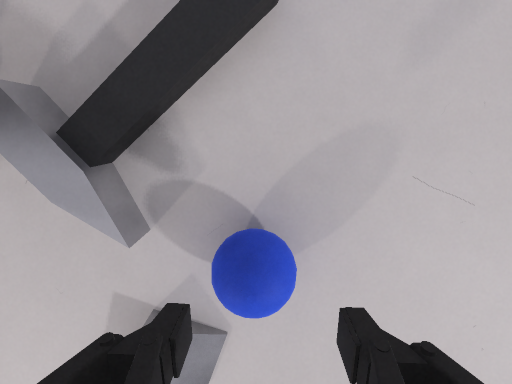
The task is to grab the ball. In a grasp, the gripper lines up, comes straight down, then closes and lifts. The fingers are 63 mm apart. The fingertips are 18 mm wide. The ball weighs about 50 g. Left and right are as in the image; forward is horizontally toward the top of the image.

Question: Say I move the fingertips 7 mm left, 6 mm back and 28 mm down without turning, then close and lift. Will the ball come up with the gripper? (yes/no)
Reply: no

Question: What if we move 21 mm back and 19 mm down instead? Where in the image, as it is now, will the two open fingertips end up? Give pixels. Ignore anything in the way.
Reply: (204, 326) and (323, 329)

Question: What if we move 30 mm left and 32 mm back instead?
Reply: (132, 376) and (265, 380)
